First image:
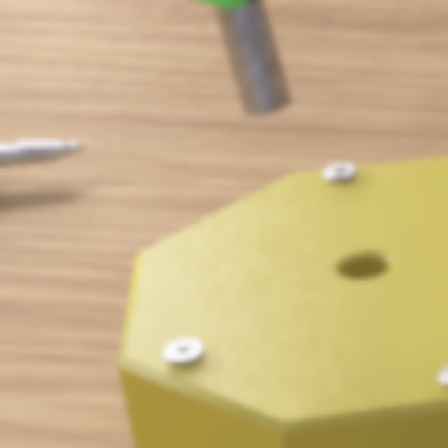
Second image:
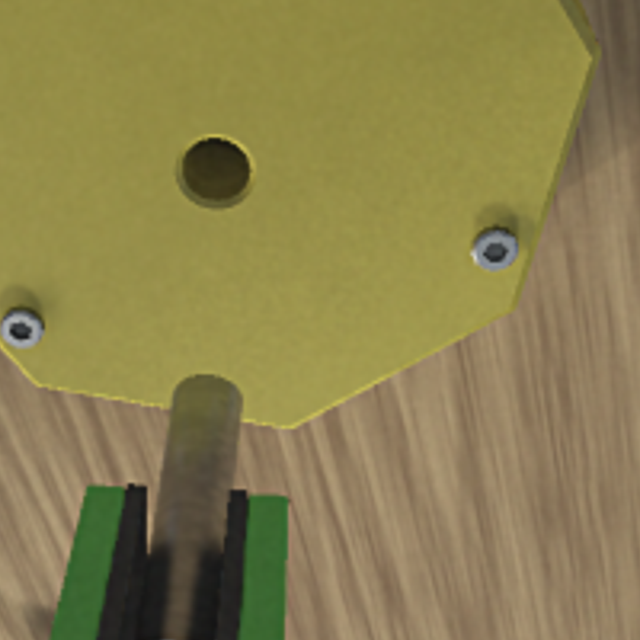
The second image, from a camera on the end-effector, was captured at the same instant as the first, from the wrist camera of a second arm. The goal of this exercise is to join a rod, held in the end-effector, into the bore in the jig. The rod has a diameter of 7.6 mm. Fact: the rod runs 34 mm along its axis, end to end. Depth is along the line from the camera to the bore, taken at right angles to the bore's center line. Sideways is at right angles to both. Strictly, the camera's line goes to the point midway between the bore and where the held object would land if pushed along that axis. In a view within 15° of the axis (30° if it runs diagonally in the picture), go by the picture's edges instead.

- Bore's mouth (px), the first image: (364, 264)
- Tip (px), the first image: (268, 106)
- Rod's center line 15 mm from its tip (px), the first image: (242, 17)
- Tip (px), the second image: (207, 400)
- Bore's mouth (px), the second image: (215, 172)
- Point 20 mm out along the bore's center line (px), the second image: (202, 257)
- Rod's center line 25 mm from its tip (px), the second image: (183, 587)
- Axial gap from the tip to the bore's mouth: 26.5 mm
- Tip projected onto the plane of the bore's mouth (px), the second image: (223, 275)
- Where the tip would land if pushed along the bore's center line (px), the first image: (290, 252)
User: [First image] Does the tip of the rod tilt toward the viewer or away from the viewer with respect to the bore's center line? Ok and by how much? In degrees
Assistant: Toward, 7°
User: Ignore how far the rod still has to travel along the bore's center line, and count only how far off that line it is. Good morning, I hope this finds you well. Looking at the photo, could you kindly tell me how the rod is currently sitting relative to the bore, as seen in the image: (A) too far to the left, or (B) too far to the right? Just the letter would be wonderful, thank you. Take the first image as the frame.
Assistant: A
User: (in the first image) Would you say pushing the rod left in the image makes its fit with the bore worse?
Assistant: Yes
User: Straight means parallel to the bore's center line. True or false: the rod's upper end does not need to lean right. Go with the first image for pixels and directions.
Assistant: false
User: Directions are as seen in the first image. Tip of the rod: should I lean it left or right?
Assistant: Left.
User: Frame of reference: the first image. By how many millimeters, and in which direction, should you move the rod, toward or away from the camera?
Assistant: 7.9 mm toward the camera
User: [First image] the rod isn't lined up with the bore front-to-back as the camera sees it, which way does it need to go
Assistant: forward, toward the camera
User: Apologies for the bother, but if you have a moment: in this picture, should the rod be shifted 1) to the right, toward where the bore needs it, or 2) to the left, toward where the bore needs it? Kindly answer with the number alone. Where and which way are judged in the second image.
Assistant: 2
